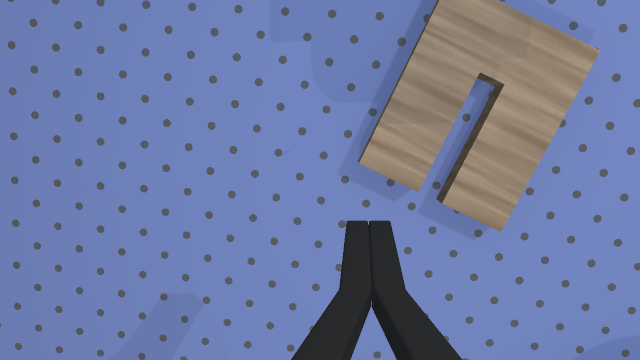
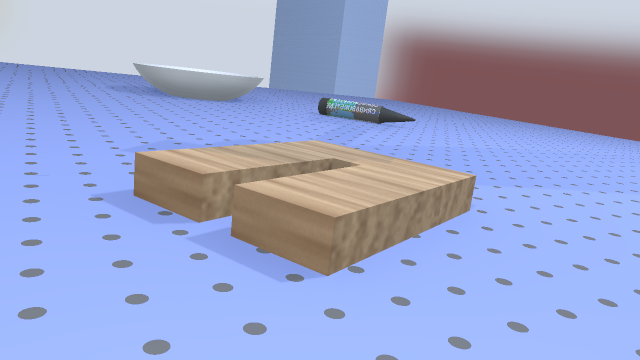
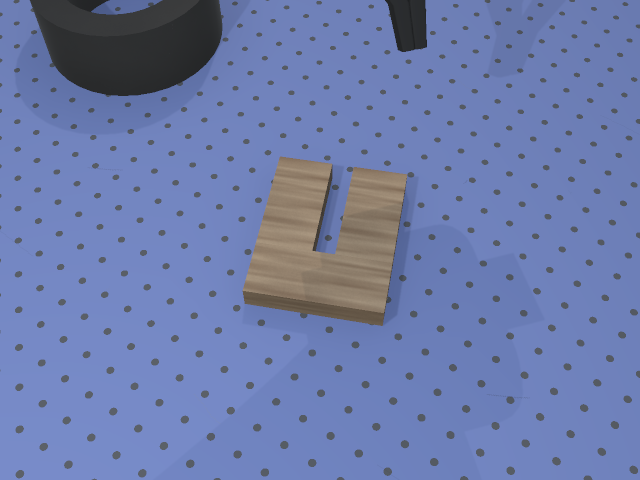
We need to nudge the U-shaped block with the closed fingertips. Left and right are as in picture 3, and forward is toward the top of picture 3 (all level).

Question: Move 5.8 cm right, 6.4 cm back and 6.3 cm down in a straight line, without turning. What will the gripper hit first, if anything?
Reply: Nothing
